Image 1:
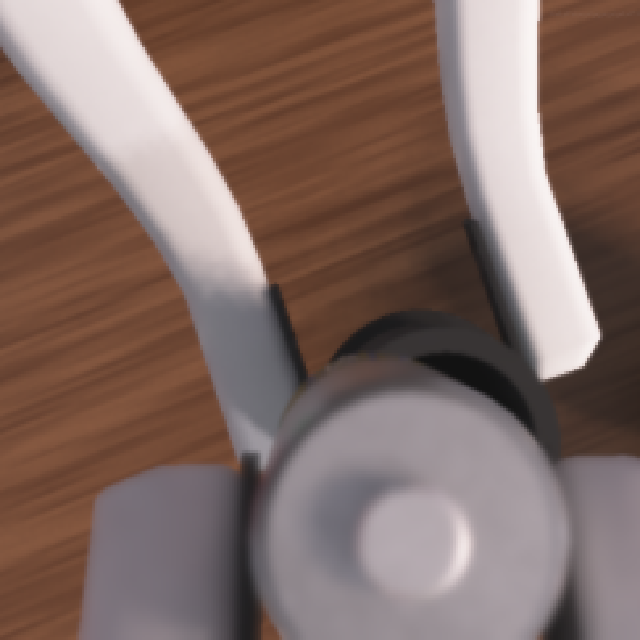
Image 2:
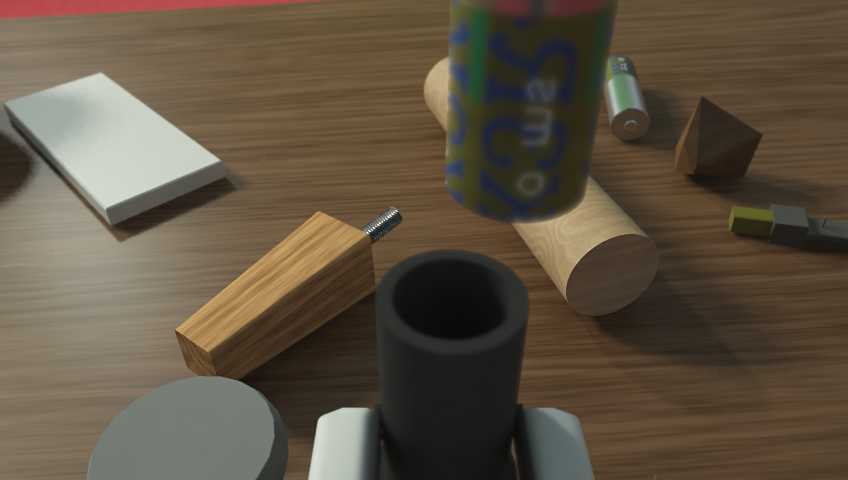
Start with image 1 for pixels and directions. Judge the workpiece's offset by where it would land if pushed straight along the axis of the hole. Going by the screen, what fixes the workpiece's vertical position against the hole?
Bring it lower
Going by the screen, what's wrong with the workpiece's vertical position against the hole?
It's high
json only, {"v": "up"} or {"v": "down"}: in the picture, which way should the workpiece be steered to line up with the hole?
{"v": "down"}
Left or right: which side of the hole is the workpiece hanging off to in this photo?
left
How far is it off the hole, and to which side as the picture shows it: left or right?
6.4 mm to the left
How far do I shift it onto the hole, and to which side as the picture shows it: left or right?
6.4 mm to the right
